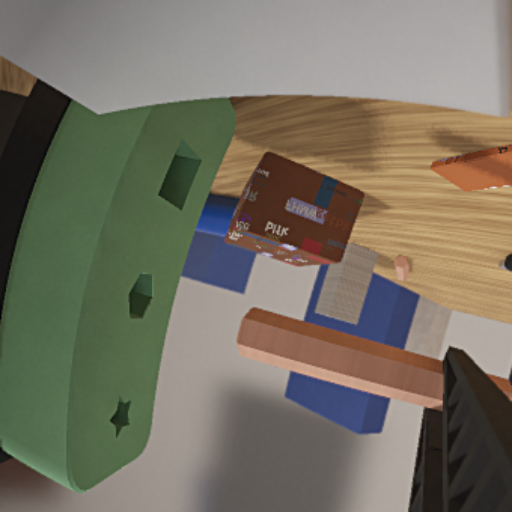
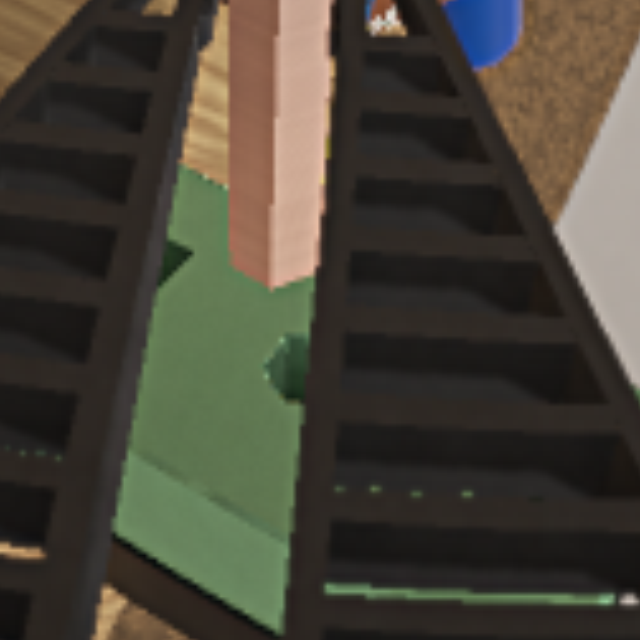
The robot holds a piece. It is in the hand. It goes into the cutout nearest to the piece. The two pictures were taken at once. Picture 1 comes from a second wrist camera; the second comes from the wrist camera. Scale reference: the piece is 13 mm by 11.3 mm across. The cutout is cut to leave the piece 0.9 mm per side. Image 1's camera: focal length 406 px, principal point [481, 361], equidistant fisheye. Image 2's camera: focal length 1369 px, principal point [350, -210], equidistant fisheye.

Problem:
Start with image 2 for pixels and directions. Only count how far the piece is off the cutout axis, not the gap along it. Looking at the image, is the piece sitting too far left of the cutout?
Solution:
Yes

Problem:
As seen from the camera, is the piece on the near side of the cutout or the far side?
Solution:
near

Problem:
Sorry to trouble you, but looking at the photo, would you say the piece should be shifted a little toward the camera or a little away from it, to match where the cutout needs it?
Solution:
away
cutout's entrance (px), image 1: [141, 295]
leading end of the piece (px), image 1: [244, 330]
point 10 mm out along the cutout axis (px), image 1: [166, 303]
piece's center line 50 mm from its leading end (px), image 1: [425, 381]
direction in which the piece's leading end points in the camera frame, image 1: [-0.92, -0.27, -0.29]
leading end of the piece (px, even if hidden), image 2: [275, 253]
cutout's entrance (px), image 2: [310, 368]
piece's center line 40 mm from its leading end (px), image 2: [282, 29]
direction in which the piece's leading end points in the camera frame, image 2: [-0.06, 0.85, 0.53]
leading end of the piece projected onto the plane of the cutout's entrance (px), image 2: [270, 417]
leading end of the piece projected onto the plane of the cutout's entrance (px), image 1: [123, 292]
